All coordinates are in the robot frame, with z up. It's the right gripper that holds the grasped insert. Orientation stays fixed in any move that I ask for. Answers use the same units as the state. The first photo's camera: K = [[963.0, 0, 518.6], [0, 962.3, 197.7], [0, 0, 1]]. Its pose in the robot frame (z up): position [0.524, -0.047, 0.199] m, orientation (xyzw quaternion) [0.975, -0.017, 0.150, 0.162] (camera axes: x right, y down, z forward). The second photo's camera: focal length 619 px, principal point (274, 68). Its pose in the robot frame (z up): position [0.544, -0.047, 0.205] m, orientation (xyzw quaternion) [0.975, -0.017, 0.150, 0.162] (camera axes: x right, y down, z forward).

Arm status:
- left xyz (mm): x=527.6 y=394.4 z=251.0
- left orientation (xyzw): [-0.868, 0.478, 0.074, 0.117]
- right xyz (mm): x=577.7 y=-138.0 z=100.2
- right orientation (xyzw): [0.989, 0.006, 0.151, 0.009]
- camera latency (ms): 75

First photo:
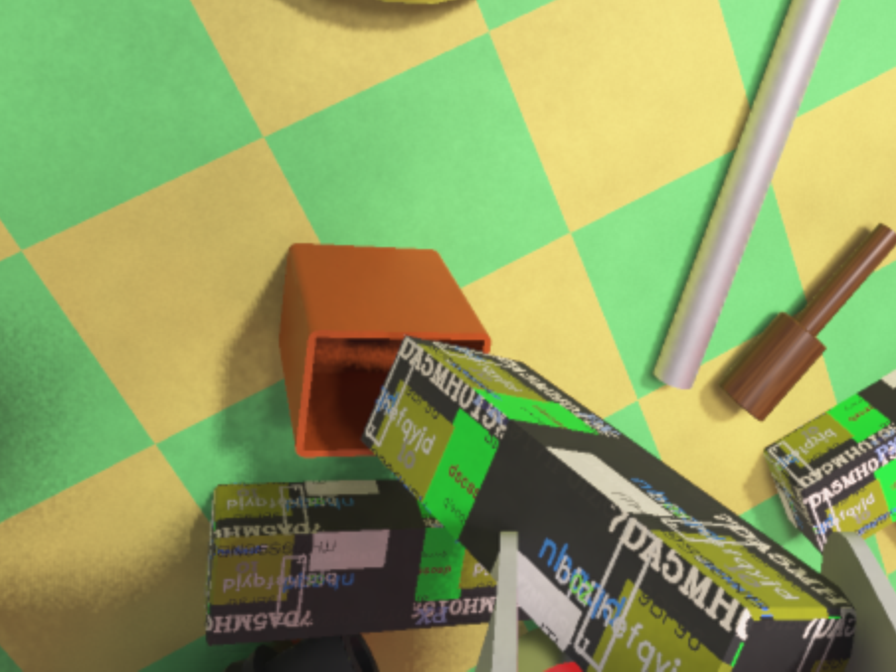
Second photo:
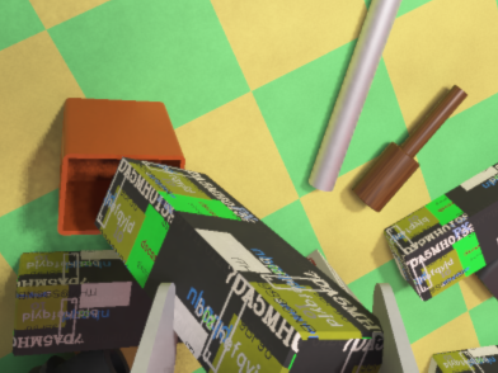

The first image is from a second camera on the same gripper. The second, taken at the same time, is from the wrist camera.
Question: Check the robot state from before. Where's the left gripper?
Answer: x=527.6 y=394.4 z=251.0
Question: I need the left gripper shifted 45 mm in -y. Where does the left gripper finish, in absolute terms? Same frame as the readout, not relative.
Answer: x=527.6 y=349.4 z=251.0
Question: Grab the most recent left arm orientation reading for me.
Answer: [-0.868, 0.478, 0.074, 0.117]
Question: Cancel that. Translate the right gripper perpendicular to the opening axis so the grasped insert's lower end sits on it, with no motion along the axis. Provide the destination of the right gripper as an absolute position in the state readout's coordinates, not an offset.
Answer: x=570.3 y=-140.4 z=100.2
